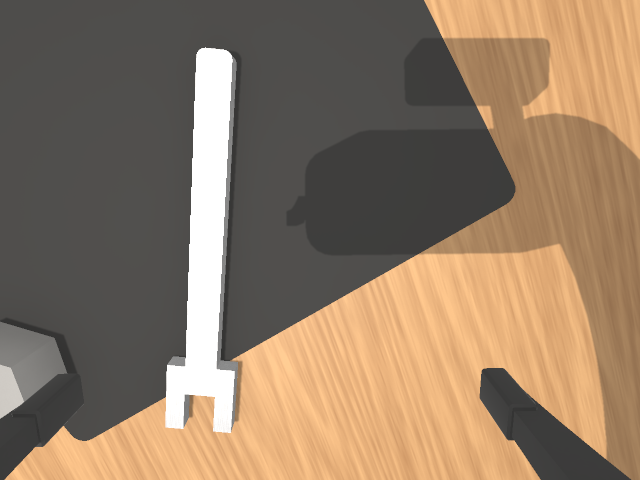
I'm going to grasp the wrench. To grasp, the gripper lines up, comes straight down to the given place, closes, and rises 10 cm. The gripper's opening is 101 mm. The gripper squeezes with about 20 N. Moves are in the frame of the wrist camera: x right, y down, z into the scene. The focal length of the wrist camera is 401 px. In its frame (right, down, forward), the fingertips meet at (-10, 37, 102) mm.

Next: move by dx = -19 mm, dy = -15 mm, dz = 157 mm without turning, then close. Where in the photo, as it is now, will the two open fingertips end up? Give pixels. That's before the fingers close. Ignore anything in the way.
(197, 275) and (353, 273)

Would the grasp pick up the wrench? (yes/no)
no

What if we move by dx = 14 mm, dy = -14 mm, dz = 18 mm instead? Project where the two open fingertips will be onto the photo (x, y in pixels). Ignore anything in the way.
(165, 319) and (501, 315)

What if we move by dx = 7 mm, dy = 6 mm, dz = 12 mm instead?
(132, 395) and (486, 390)

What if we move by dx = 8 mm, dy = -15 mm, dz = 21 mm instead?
(148, 315) and (478, 311)
